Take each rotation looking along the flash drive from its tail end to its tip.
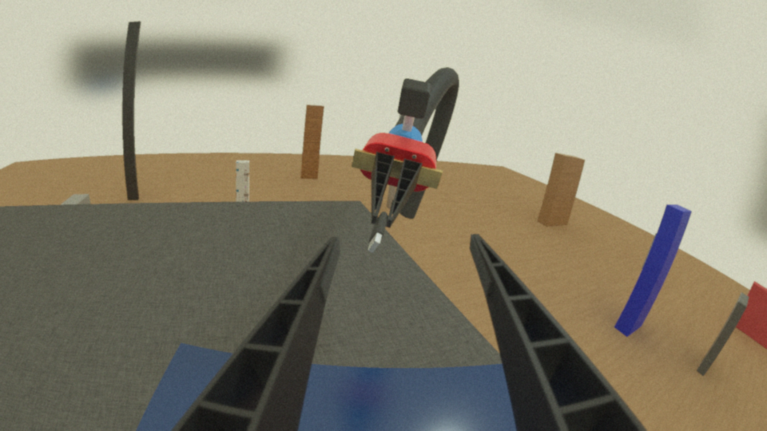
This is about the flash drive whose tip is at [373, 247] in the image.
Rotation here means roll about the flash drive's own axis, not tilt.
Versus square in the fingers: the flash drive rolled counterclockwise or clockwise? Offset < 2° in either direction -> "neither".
counterclockwise
